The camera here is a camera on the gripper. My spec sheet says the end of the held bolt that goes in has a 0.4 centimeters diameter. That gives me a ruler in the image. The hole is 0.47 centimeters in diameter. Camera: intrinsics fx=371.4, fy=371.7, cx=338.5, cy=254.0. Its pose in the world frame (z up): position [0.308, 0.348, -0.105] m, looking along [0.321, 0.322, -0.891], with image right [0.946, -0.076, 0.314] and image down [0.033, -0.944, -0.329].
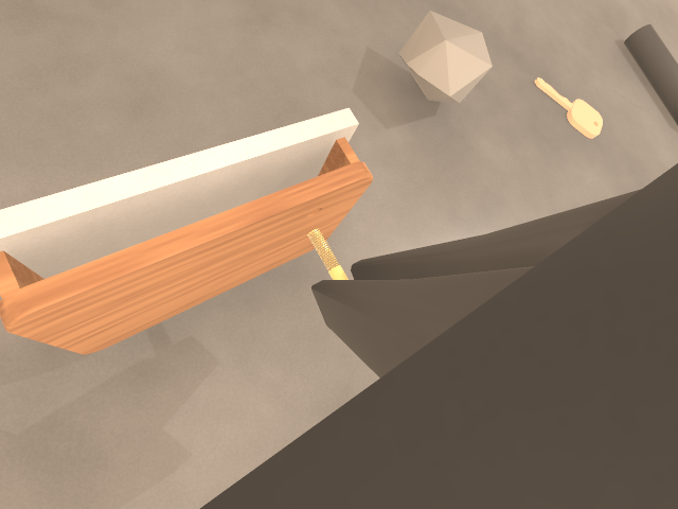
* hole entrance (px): (314, 212)
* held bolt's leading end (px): (312, 231)
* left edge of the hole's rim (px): (307, 216)
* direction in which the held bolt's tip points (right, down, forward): [-0.50, -0.85, 0.14]
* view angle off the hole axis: 74.6°
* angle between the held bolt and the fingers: 68.9°
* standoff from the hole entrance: 3.5 mm
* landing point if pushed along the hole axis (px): (306, 221)
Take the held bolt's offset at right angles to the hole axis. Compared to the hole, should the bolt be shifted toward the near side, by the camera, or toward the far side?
Toward the near side, 4.0 mm.
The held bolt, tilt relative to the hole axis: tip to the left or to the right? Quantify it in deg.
0.0°
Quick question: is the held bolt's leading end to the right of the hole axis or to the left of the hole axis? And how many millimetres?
left, 3.2 mm
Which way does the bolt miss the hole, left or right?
left
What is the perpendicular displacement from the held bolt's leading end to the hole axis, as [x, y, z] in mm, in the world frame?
[1.1, 0.6, 5.0]
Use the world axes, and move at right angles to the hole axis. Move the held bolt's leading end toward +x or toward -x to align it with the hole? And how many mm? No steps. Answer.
+x, 1.1 mm
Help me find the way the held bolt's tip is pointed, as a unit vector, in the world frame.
[-0.46, 0.89, 0.00]
